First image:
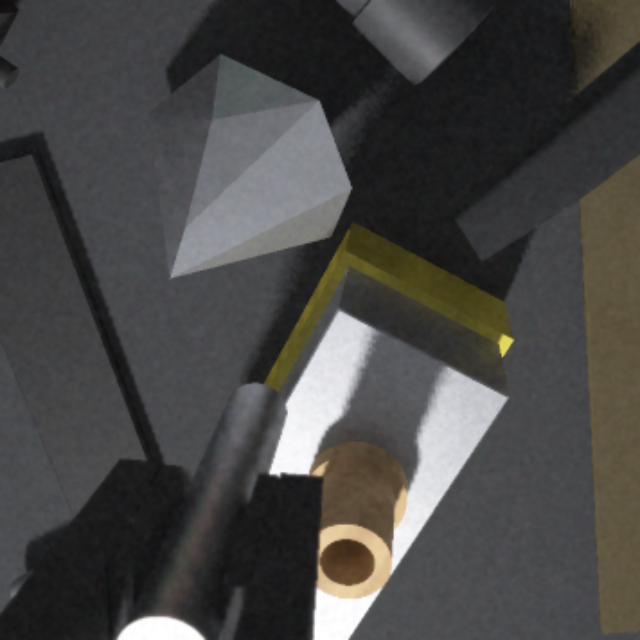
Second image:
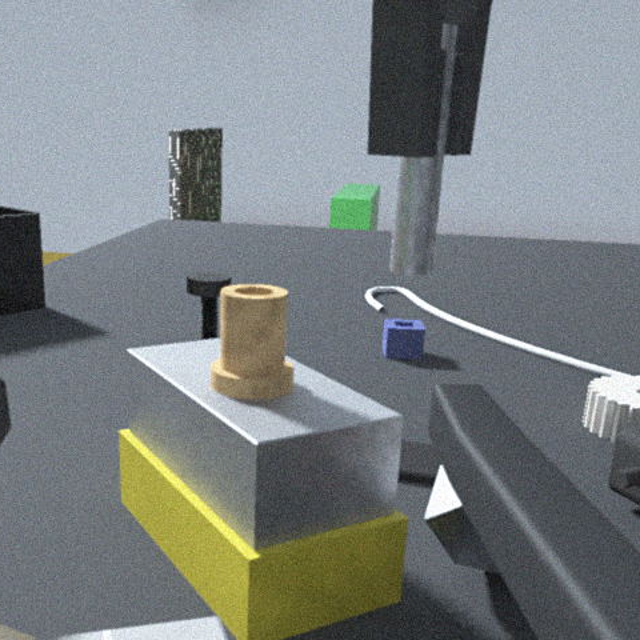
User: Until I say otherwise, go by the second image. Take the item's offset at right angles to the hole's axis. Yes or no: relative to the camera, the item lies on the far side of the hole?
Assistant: No

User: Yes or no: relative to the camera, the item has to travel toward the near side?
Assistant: No

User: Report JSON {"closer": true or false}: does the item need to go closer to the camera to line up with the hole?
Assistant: {"closer": false}

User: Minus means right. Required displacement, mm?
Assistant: 30.7 mm

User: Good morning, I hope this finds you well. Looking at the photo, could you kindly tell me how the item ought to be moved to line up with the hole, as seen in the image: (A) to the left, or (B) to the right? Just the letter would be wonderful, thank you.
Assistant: A
